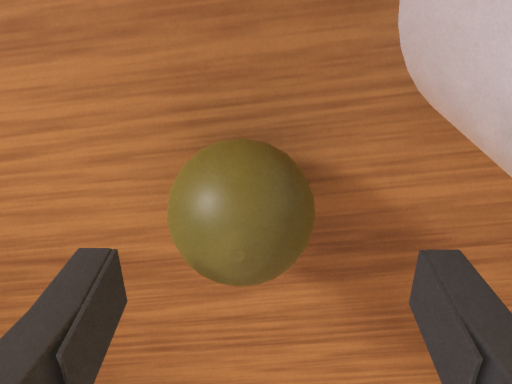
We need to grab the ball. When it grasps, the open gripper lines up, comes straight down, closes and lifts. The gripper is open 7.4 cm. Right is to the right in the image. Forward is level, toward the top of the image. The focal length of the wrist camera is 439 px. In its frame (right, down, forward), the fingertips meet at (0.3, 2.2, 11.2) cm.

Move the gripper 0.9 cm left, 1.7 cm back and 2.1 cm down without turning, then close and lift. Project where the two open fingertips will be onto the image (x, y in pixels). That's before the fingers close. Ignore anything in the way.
(122, 276) and (357, 278)

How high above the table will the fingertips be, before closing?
3.3 cm

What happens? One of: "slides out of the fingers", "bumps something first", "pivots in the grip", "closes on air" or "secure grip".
slides out of the fingers

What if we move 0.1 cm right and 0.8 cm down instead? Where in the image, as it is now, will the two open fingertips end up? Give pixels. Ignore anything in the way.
(135, 256) and (408, 257)

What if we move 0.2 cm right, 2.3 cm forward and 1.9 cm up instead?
(89, 243) and (473, 244)

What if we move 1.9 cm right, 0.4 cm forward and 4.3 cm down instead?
(213, 185) and (434, 185)

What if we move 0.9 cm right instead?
(157, 276) and (449, 277)
